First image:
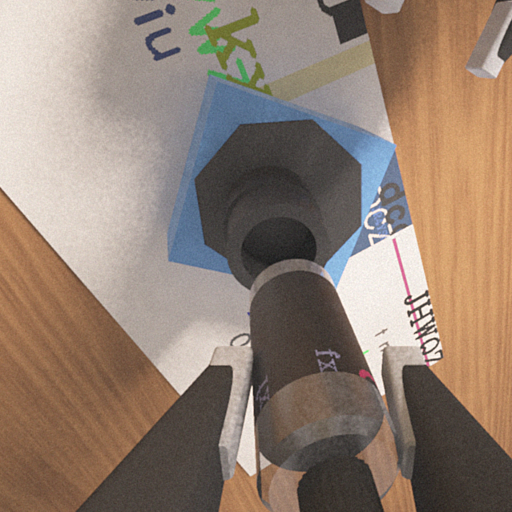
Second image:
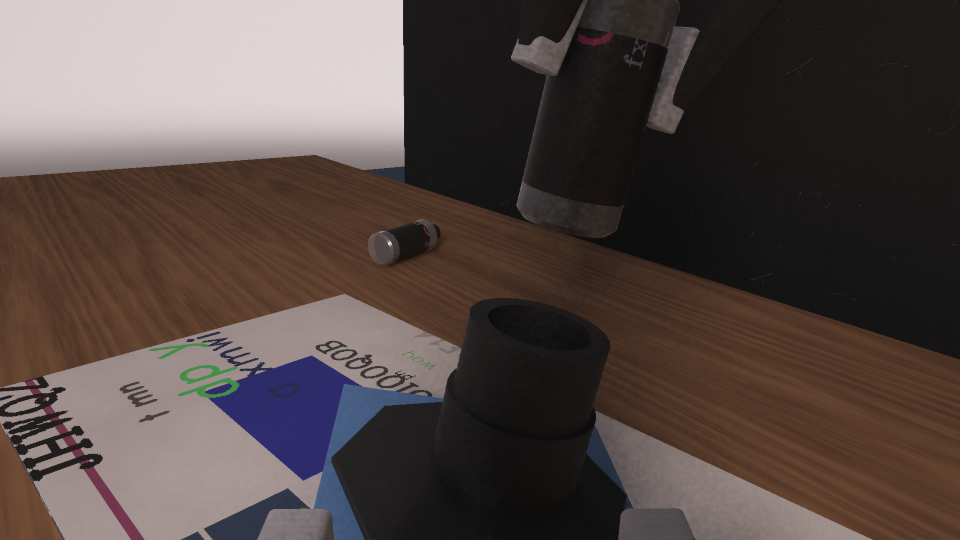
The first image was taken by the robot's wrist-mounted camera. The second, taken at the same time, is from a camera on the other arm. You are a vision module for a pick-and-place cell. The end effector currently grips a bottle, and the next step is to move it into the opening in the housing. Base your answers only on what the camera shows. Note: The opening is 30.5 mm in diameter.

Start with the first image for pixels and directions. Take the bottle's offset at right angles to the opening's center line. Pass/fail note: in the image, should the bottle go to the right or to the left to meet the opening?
To the left
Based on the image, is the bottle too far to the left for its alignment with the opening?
No
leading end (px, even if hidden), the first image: (291, 293)
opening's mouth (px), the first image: (279, 252)
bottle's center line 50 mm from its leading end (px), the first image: (322, 429)
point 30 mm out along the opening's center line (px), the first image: (288, 294)
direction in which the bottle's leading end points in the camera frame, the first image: [-0.19, -0.34, 0.92]
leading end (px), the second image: (564, 223)
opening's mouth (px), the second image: (539, 326)
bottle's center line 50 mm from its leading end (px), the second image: (614, 32)
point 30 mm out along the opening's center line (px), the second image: (565, 227)
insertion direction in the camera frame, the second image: [-0.21, 0.93, 0.29]
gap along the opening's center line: 31.1 mm
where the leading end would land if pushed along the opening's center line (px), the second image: (537, 327)
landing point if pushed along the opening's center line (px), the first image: (282, 250)
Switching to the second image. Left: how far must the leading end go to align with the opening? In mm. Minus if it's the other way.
-0.5
